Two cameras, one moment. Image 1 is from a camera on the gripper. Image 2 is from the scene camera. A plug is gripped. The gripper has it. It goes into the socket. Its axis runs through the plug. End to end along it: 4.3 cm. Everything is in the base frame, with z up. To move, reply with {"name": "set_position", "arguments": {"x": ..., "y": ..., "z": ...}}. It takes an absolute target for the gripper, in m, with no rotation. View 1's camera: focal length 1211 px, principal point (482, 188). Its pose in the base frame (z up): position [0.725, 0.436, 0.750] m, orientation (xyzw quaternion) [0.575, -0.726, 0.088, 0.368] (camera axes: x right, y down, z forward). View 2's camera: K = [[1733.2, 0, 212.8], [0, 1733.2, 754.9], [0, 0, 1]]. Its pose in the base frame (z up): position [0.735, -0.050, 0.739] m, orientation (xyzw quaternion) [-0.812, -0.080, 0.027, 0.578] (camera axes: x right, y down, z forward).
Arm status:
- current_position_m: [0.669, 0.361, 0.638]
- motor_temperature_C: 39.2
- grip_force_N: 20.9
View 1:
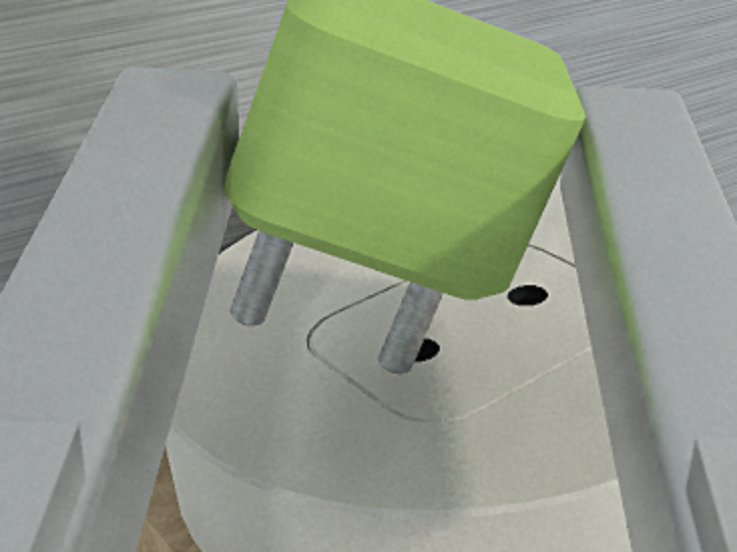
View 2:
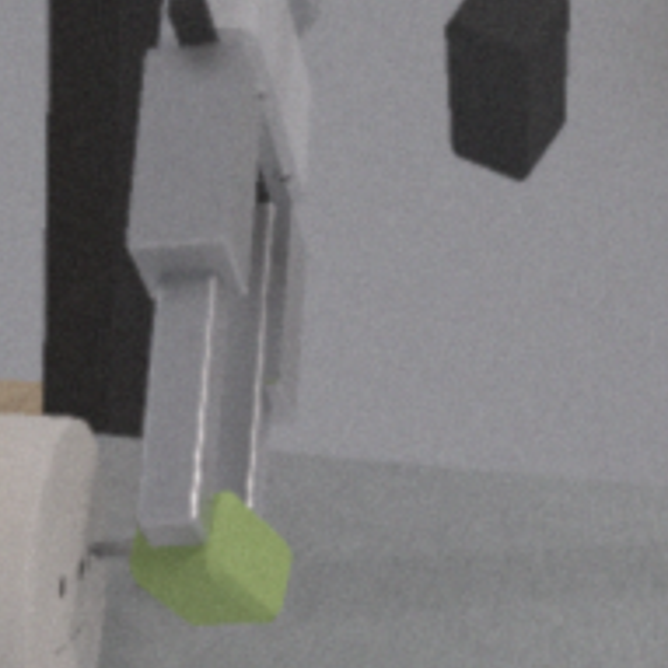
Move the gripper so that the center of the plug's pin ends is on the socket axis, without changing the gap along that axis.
{"name": "set_position", "arguments": {"x": 0.669, "y": 0.338, "z": 0.640}}

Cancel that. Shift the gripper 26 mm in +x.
{"name": "set_position", "arguments": {"x": 0.695, "y": 0.361, "z": 0.638}}
